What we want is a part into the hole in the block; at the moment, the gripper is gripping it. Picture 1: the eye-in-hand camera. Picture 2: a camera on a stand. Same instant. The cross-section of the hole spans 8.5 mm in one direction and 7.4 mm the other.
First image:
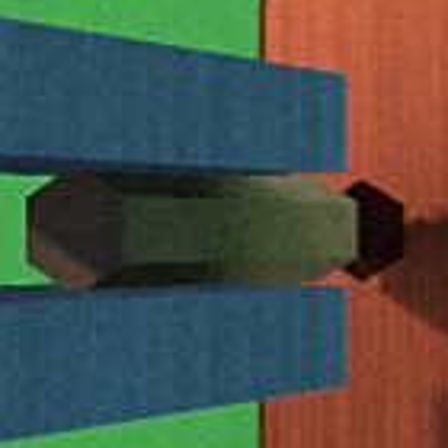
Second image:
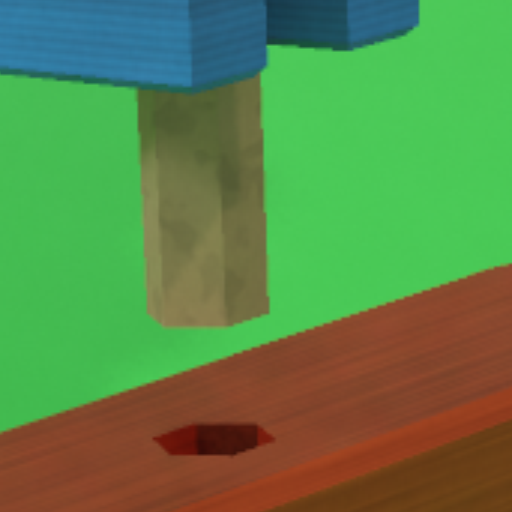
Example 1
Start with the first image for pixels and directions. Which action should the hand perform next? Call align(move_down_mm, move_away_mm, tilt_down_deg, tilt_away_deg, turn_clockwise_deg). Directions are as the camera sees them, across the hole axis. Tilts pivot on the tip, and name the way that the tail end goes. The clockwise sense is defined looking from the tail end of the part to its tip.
align(0.1, 0.0, 0, 0, 0)
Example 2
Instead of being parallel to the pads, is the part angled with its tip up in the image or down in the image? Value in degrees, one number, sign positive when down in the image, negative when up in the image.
0
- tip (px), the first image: [314, 229]
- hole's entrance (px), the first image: [361, 230]
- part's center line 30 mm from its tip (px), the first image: [115, 229]
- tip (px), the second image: [207, 313]
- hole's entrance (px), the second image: [213, 439]
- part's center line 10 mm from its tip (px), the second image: [201, 168]
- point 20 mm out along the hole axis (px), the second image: [200, 152]
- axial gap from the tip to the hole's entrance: 9 mm
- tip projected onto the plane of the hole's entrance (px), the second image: [213, 439]
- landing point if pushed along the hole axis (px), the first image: [361, 230]
